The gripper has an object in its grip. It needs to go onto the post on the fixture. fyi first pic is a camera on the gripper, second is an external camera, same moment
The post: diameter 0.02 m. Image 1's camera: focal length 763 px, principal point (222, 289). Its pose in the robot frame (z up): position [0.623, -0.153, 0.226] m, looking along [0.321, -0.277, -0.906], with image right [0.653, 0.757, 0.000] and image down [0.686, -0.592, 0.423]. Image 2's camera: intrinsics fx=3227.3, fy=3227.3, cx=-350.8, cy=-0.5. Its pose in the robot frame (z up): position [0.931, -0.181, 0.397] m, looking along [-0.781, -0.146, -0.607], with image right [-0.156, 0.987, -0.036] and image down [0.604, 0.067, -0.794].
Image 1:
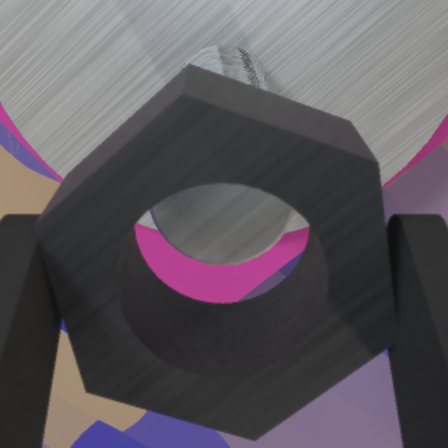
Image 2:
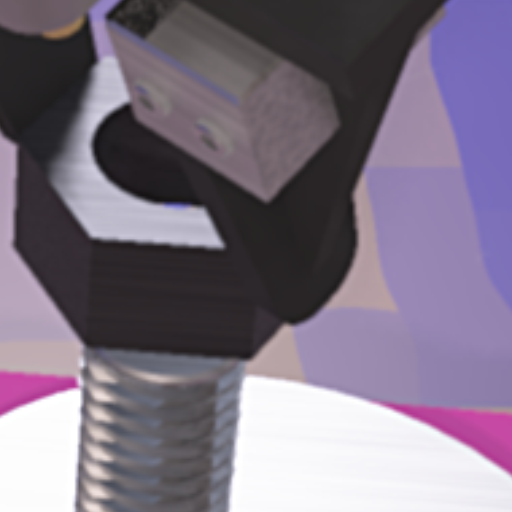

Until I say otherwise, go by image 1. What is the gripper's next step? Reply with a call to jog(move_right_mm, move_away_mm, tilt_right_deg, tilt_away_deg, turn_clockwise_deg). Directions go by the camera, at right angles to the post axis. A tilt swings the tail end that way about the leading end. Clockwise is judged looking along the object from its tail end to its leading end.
jog(0.0, 0.0, 0, 0, 0)
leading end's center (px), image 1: (222, 224)
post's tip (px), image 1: (222, 197)
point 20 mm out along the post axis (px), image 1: (222, 258)
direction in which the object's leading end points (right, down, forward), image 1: [0.00, -0.42, 0.91]
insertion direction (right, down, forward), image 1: [0.00, -0.42, 0.91]
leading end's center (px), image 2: (171, 261)
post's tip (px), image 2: (166, 322)
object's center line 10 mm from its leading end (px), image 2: (177, 196)
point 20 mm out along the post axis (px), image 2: (177, 195)
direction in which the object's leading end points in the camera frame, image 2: [0.04, 0.79, 0.61]
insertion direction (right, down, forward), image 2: [0.04, 0.79, 0.61]
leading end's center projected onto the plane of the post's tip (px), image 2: (166, 322)
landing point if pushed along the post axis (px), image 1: (222, 197)
